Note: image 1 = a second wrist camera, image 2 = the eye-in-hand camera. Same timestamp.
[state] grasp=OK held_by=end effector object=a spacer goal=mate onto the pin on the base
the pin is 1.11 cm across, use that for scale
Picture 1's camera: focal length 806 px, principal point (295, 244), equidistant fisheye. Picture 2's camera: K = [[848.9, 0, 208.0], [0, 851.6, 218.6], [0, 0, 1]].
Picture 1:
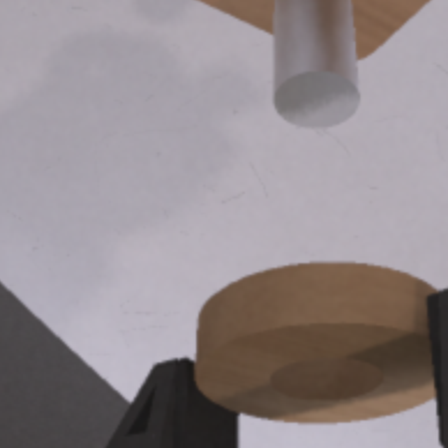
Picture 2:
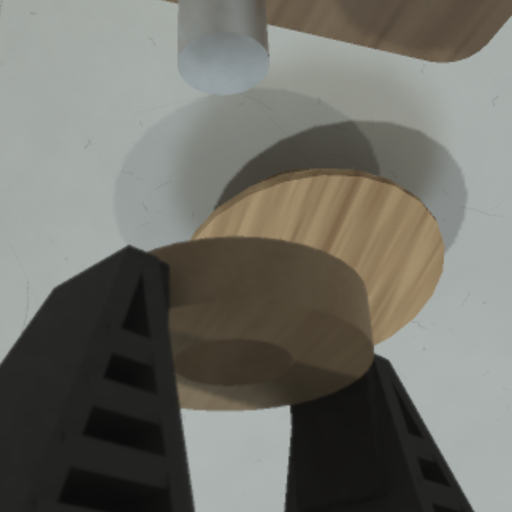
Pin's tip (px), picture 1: (316, 100)
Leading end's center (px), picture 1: (324, 324)
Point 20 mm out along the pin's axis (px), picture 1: (321, 231)
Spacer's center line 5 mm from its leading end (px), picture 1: (326, 368)
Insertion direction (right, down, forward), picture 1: [-0.01, -0.85, 0.53]
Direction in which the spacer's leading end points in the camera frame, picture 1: [-0.01, -0.85, 0.53]
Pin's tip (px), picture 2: (223, 64)
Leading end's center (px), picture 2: (230, 303)
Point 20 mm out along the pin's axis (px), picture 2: (227, 205)
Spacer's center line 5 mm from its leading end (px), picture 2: (232, 350)
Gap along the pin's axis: 31.8 mm
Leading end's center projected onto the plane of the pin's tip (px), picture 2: (223, 64)
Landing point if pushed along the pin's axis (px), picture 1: (316, 100)
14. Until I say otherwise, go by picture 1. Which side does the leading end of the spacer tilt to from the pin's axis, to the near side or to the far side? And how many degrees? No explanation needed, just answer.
0°
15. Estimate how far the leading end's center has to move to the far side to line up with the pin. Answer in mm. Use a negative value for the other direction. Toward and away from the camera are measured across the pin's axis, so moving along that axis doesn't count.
0.0
